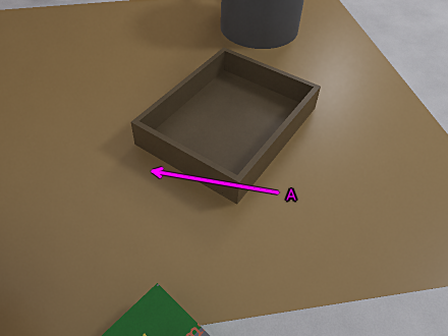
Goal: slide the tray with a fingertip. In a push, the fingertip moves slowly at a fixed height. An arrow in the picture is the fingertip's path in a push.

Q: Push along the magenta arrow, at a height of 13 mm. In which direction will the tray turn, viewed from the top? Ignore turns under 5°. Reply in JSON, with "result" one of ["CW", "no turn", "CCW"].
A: {"result": "CW"}
